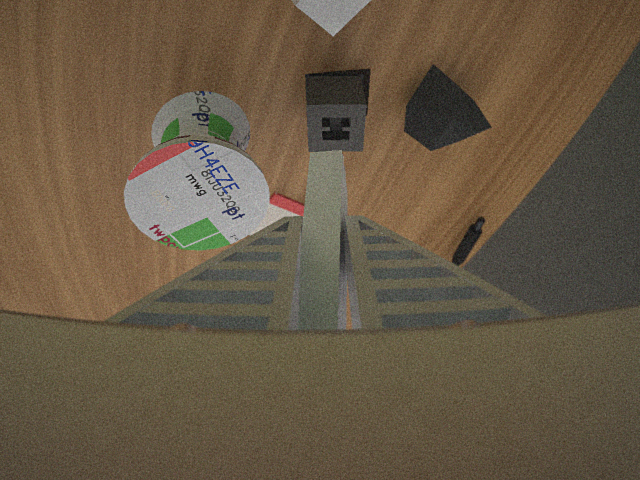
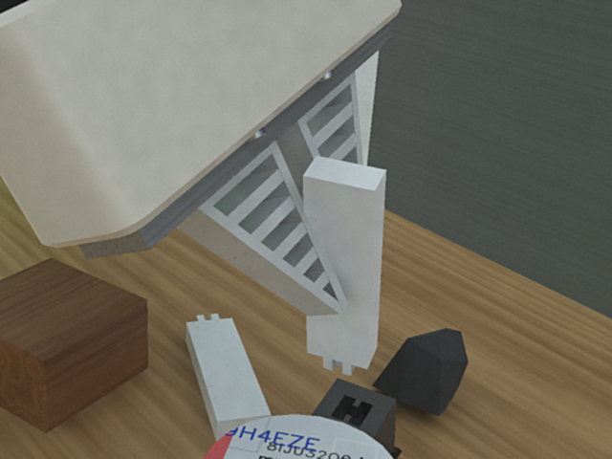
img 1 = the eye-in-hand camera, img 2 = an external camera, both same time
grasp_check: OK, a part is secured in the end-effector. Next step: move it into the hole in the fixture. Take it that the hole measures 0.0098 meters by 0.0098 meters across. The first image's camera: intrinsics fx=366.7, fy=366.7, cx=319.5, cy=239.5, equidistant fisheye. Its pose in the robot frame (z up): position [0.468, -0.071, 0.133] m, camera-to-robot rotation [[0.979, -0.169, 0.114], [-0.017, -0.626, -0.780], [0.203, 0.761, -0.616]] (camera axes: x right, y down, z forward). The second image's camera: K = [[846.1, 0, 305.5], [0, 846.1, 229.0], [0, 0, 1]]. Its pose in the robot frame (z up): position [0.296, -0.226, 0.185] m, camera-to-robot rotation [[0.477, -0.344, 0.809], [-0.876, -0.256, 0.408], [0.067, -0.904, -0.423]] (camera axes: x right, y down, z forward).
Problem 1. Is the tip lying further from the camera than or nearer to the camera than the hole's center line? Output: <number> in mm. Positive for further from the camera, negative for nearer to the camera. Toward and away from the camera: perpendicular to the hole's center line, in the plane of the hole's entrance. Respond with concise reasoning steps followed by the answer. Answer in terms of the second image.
The second image: tip at x=342, y=362, hole at x=352, y=410
The first image: tip at x=330, y=161, hole at x=336, y=129
Let g be the gap along the axis, d the offset away from the second image's camera, and s the offset to the right in the second image
s ≈ -3.0 mm
In the second image it looks 13.5 mm out along the axis: 0.68 g + 0.73 d + 0.01 s = 13.5
In the first image it looks 10.2 mm out along the axis: 0.56 g - 0.32 d + 0.76 s = 10.2
Solving: g = 21.5 mm, d = -1.5 mm
Answer: -1.5
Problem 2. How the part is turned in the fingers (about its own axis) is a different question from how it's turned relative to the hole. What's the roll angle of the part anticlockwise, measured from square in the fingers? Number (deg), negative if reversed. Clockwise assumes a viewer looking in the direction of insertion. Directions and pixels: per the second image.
8
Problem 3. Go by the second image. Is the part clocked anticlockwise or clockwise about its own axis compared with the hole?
anticlockwise
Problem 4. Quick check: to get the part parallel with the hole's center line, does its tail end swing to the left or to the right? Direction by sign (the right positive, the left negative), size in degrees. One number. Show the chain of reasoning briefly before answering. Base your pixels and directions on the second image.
Tip at x=342, y=362
50 mm back along its center line: x=343, y=230
If it were straight, that would be at x=341, y=222
The difference has a component of 2.9 px to the right
At about 3.89 px/mm, that's 2.9 / 3.89 = 0.7 mm
Its tail end leans asin(0.7 / 50) = 1° that way, so its tip points to the left
Answer: -1
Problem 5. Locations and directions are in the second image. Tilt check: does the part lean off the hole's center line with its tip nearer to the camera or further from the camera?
further
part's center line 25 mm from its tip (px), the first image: x=327, y=223
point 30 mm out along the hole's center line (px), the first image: x=339, y=184
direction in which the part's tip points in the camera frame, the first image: [0.05, -0.81, 0.59]
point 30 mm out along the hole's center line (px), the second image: x=352, y=338
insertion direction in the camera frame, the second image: [0.03, 0.82, 0.58]
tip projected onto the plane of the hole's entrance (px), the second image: x=342, y=413
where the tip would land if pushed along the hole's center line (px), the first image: x=329, y=124
